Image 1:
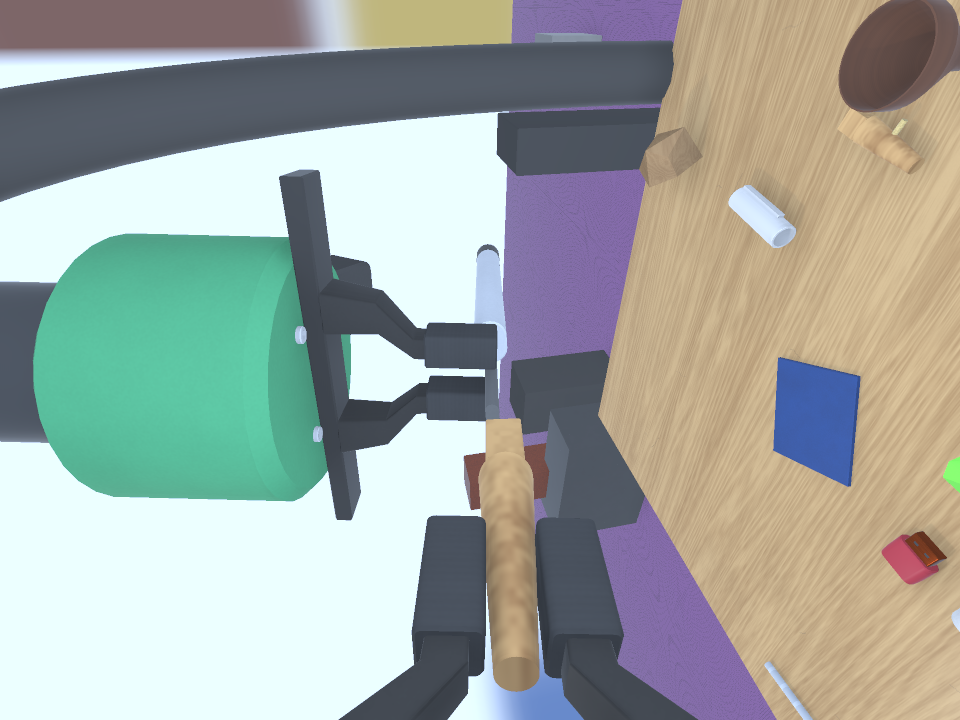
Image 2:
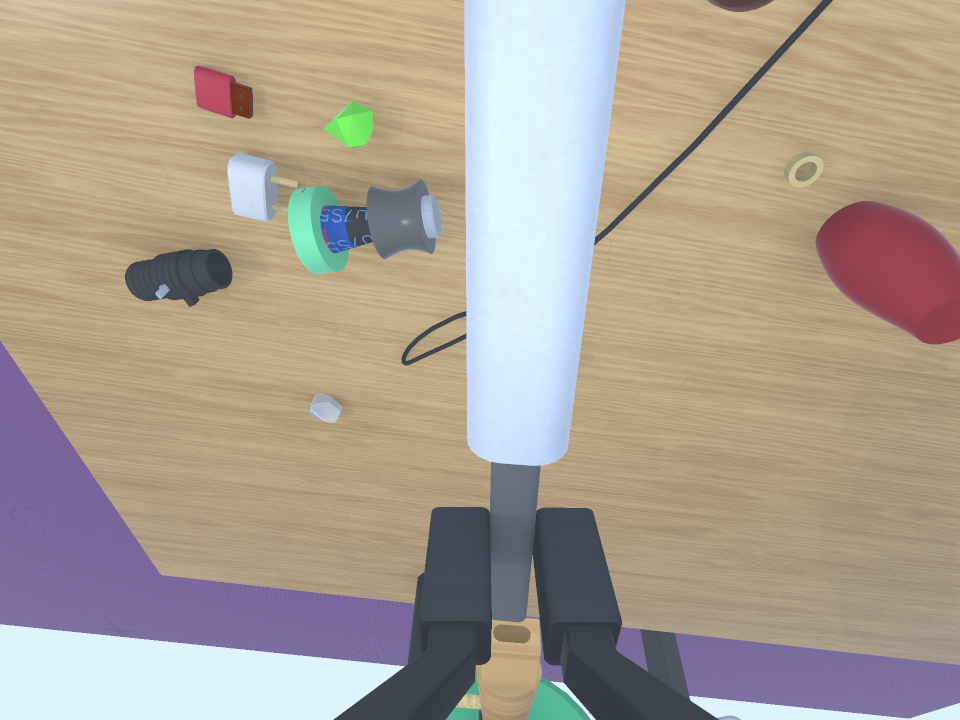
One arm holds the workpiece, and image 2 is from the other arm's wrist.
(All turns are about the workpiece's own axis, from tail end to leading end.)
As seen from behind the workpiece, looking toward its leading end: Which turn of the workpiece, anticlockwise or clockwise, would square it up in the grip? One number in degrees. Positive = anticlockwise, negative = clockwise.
-4

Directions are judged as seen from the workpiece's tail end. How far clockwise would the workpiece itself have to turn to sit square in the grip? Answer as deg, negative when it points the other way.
4

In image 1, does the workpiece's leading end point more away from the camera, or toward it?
Away

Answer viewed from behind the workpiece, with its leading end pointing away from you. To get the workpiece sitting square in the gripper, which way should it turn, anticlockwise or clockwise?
Clockwise
